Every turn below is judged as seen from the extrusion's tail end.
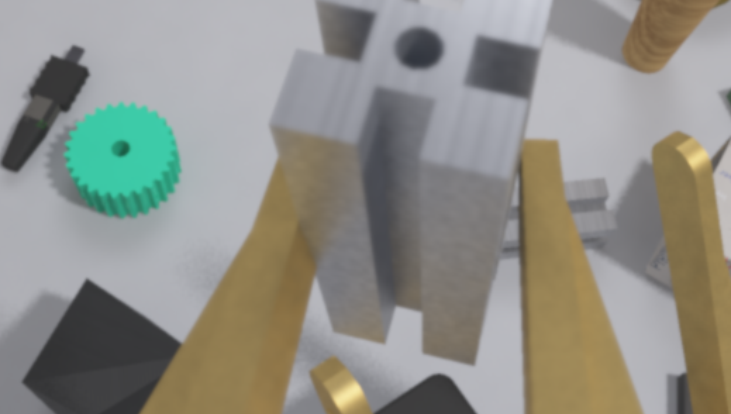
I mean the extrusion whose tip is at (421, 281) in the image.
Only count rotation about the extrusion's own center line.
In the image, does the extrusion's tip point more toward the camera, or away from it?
Away

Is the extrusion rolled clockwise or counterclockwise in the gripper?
Clockwise

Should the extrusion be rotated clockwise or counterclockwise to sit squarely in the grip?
Counterclockwise
